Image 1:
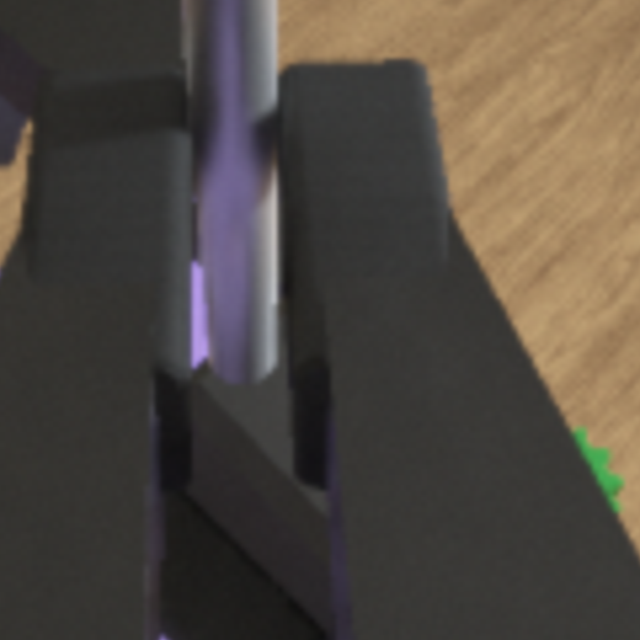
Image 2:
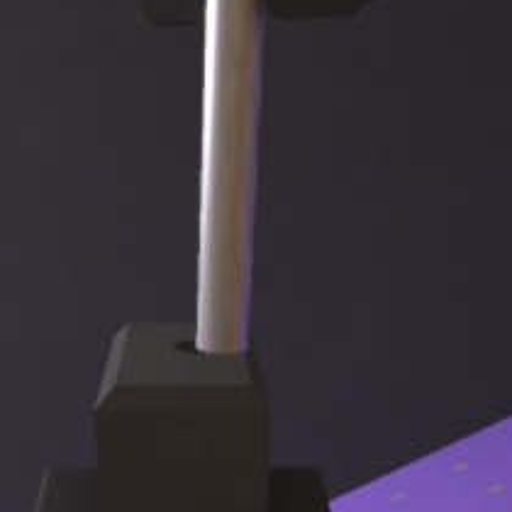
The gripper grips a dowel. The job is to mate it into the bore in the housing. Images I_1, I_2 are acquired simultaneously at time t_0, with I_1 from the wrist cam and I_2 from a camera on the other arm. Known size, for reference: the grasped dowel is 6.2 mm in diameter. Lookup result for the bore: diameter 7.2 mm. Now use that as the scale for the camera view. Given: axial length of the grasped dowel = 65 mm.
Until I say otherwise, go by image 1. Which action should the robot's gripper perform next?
Shift the dowel 13.1 mm right and 9.6 mm towards the camera. Then push it straight in.
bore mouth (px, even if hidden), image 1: (379, 476)
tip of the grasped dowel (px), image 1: (241, 353)
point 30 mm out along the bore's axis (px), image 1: (399, 332)
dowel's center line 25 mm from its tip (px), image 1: (237, 229)
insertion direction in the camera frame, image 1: [0.01, 0.48, 0.88]
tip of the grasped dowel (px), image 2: (221, 347)
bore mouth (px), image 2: (198, 346)
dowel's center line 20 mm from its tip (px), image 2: (229, 170)
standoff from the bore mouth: 4.2 mm
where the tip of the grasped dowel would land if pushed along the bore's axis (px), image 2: (221, 380)
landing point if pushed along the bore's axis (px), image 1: (242, 372)
